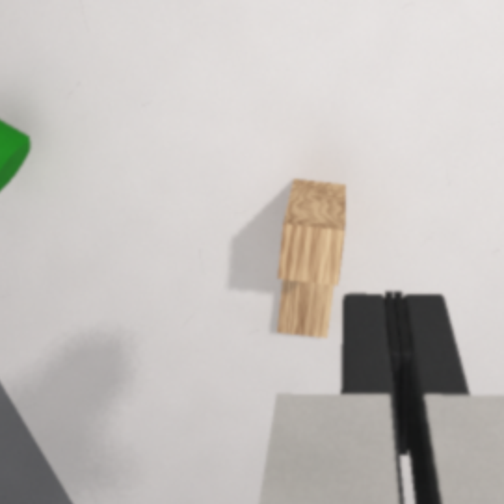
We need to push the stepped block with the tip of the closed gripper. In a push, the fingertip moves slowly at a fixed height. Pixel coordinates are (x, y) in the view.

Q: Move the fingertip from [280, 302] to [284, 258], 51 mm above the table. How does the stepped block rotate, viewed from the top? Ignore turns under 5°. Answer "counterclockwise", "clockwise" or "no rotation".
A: clockwise
